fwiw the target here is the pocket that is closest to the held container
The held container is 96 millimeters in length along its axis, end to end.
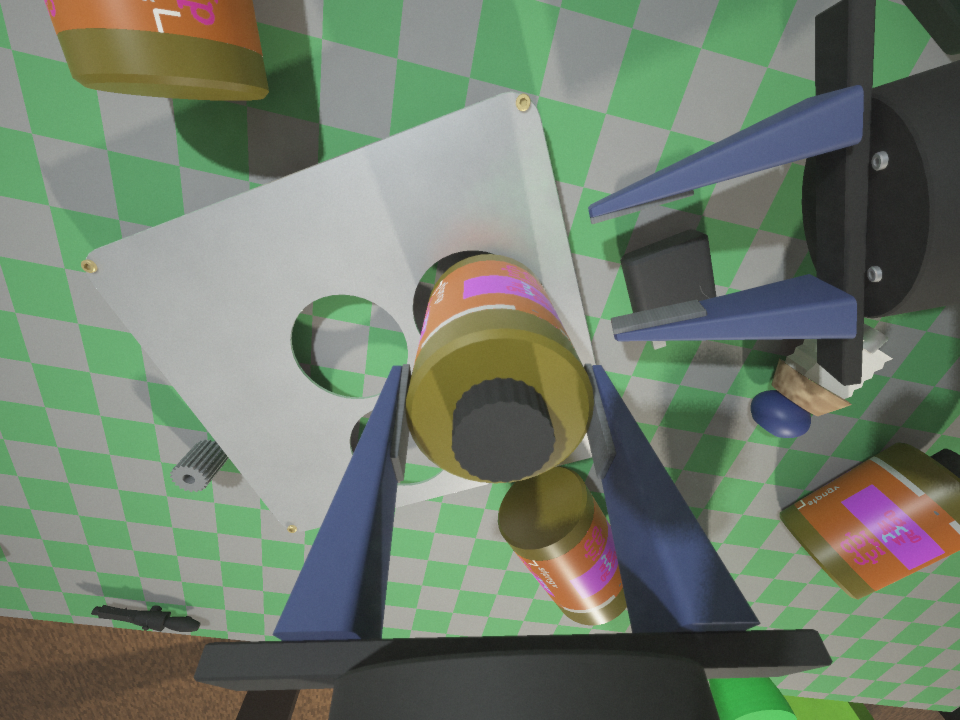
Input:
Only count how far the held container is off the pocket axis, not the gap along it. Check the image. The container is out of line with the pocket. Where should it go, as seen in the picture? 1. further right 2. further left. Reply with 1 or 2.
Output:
2
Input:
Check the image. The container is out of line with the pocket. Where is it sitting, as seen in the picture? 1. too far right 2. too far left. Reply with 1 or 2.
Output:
1
